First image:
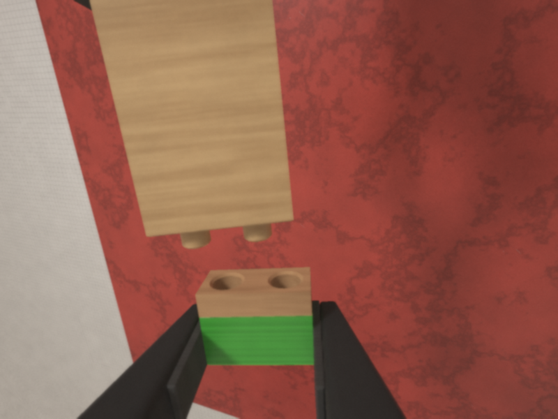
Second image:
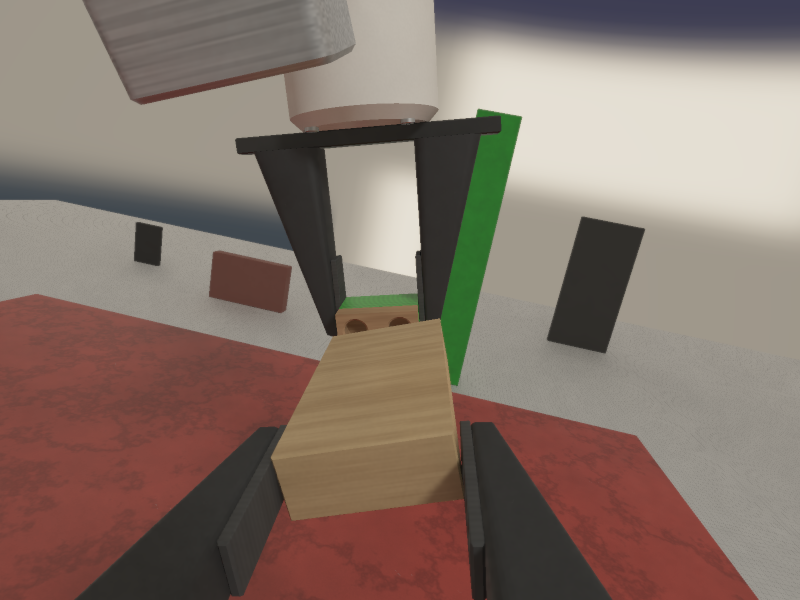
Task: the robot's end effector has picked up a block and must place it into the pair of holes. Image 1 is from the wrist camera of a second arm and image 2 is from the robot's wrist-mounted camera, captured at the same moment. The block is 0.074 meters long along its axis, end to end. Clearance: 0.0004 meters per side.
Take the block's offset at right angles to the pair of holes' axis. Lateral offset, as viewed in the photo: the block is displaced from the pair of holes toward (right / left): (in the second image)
Right
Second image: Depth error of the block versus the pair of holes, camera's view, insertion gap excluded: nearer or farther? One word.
nearer
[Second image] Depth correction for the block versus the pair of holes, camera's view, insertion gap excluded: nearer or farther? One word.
farther
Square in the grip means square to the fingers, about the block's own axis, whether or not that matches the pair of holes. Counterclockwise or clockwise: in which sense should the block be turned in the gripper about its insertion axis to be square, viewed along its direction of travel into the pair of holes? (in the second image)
Clockwise
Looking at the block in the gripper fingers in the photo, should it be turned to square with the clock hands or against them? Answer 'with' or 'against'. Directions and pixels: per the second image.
with
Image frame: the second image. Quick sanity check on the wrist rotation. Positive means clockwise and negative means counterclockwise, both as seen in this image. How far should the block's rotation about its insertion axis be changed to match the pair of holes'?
6.7°
